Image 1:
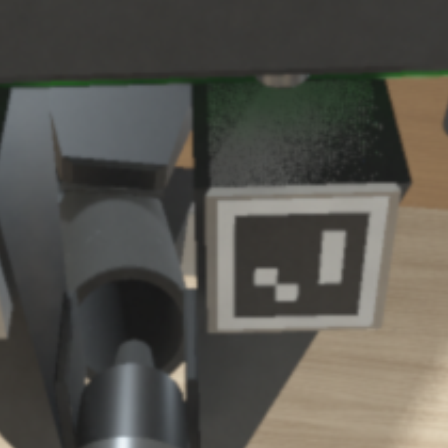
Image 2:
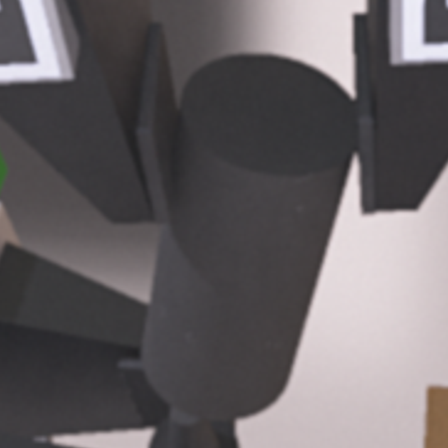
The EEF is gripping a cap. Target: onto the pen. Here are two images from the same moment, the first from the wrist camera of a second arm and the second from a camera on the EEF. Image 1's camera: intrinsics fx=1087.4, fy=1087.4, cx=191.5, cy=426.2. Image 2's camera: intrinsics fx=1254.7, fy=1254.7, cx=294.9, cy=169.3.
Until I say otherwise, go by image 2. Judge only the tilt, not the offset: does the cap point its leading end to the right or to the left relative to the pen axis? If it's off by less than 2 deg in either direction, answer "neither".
left

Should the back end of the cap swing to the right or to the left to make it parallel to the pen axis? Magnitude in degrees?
left, 12.5 deg

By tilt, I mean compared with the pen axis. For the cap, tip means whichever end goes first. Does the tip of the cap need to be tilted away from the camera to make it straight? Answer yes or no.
yes

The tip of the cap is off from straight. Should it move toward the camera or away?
away

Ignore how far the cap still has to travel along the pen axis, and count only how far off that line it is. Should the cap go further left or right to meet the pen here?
left
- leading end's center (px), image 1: (128, 330)
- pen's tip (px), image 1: (134, 353)
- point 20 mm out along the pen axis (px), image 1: (136, 273)
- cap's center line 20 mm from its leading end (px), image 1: (119, 279)
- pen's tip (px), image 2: (186, 410)
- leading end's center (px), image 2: (217, 359)
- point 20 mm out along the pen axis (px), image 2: (172, 332)
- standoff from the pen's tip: 12 mm
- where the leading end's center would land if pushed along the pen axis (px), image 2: (223, 405)
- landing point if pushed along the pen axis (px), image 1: (126, 382)

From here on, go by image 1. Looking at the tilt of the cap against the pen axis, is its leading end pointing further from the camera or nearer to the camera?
nearer

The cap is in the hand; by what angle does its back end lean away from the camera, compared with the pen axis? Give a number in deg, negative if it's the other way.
+11.6
